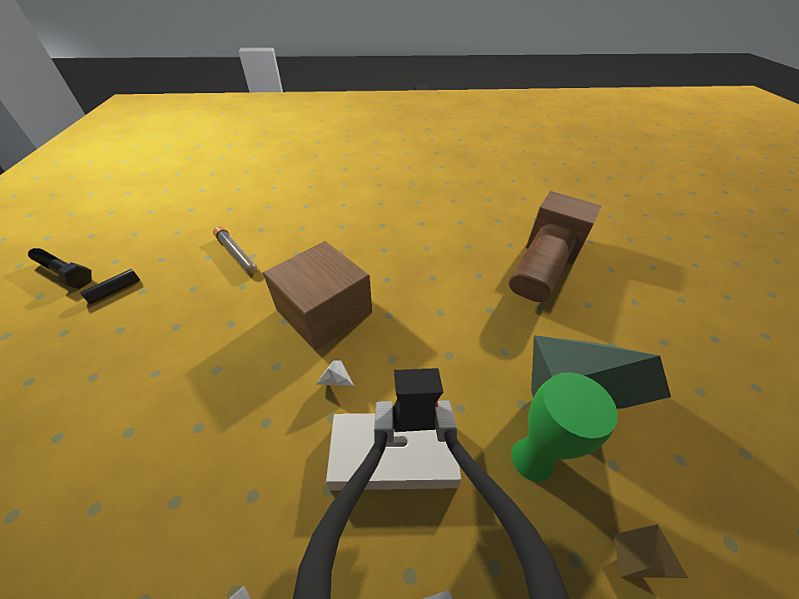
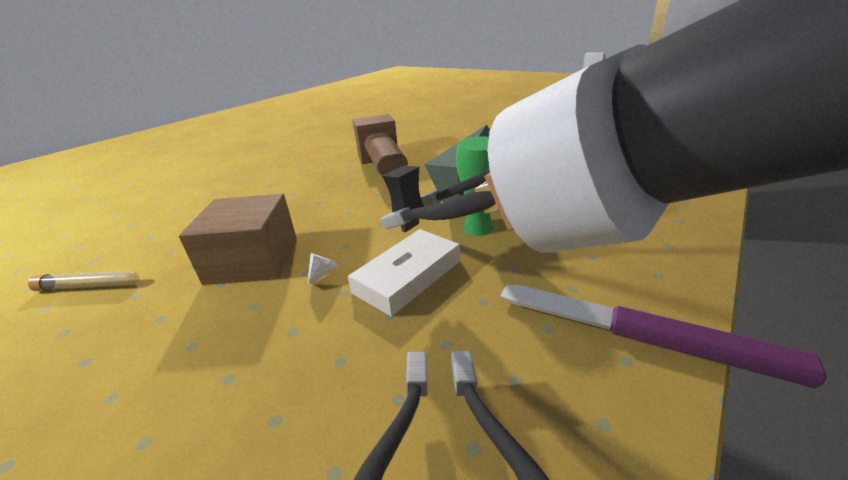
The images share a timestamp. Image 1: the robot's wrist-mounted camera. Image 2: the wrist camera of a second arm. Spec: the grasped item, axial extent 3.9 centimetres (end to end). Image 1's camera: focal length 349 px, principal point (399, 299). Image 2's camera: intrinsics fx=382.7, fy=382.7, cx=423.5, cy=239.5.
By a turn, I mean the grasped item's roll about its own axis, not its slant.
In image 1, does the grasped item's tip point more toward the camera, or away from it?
Away
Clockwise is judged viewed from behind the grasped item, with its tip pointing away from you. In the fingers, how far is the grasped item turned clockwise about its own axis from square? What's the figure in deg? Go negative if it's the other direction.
-4
